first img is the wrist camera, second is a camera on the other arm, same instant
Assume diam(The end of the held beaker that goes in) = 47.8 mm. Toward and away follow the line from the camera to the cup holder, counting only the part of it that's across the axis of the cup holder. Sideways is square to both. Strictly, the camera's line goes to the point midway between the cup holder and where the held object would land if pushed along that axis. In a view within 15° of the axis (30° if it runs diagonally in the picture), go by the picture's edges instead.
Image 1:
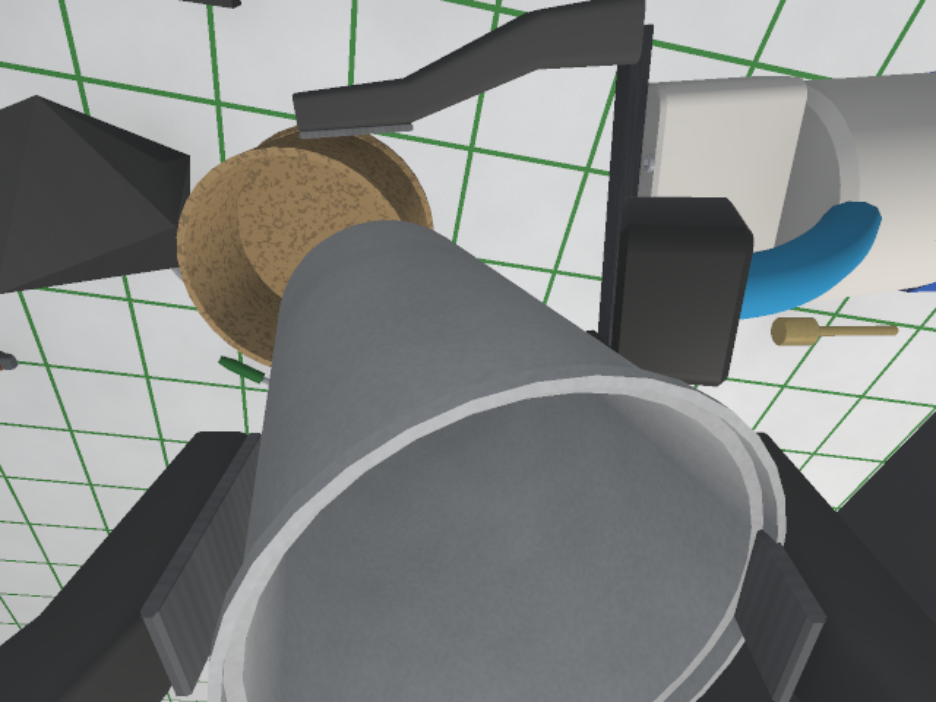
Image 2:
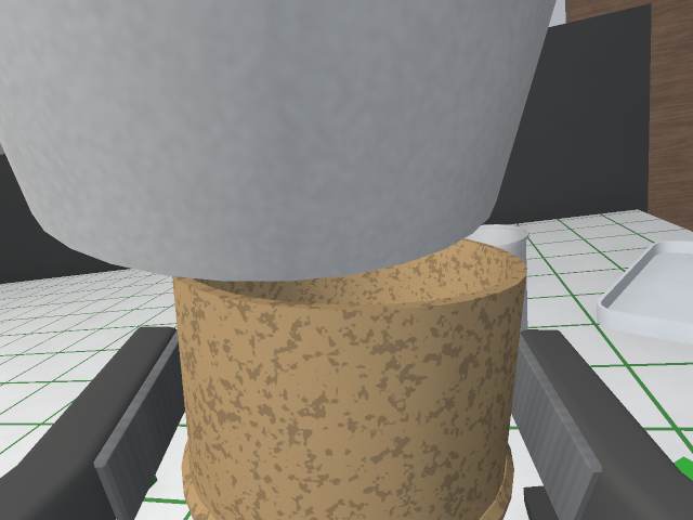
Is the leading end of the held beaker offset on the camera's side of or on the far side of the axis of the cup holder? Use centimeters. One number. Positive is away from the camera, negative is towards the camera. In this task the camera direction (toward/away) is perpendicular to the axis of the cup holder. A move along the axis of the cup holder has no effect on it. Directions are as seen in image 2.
-2.35
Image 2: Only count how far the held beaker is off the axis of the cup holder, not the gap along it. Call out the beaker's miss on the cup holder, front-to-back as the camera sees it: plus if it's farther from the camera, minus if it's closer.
-23.5 mm
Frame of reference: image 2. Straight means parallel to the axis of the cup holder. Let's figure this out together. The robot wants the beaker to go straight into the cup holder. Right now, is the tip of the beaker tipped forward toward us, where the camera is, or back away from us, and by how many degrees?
Back away from us, 18 degrees.
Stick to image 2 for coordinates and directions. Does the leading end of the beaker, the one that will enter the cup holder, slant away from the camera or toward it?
away
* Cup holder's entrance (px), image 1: (298, 272)
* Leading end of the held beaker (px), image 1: (388, 324)
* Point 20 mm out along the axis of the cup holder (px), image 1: (271, 304)
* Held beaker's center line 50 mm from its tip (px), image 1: (442, 442)
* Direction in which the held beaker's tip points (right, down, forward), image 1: [-0.29, -0.40, 0.87]
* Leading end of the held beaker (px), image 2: (281, 164)
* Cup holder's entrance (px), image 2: (348, 253)
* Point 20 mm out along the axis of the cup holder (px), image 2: (349, 138)
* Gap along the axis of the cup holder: 1.56 cm
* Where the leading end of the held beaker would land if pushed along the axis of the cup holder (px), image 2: (285, 293)
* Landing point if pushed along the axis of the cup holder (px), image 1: (396, 298)
